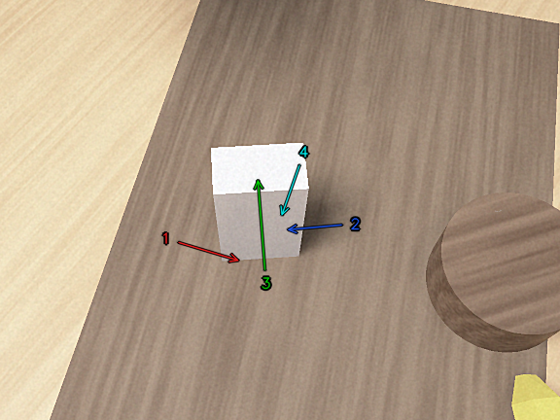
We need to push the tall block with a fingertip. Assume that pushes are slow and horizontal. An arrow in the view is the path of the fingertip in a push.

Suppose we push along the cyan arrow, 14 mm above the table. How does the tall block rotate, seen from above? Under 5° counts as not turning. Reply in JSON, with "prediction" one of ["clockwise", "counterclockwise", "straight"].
{"prediction": "clockwise"}
